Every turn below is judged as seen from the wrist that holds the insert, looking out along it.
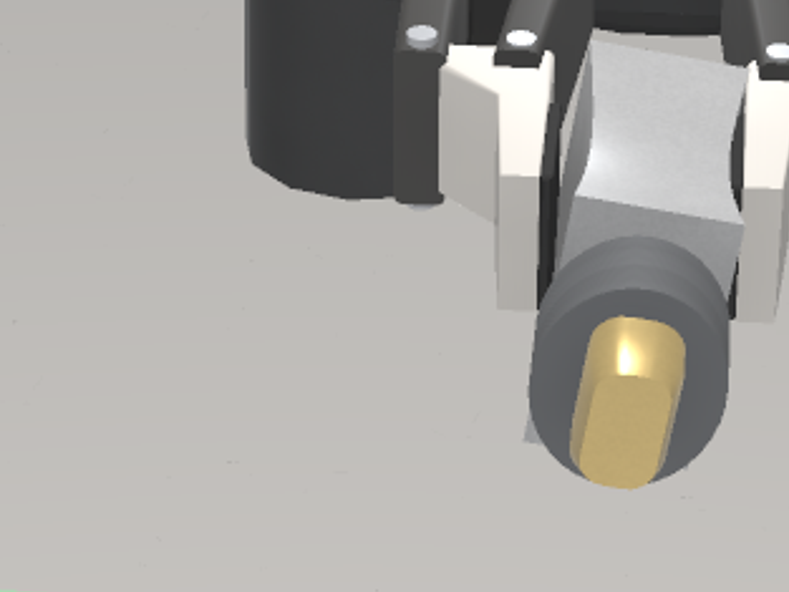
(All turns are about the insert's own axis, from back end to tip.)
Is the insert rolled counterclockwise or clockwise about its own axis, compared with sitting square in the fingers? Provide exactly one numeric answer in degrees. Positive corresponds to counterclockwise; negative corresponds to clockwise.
8.4
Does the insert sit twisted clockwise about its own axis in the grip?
no
